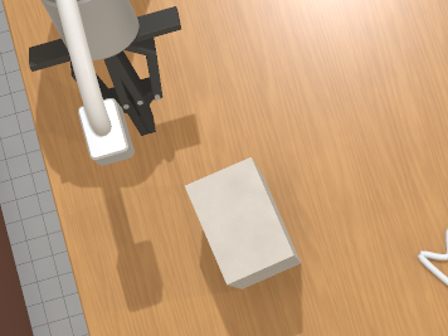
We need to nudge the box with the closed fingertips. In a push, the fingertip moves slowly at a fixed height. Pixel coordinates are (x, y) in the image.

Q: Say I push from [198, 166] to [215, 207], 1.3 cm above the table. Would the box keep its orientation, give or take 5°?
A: No
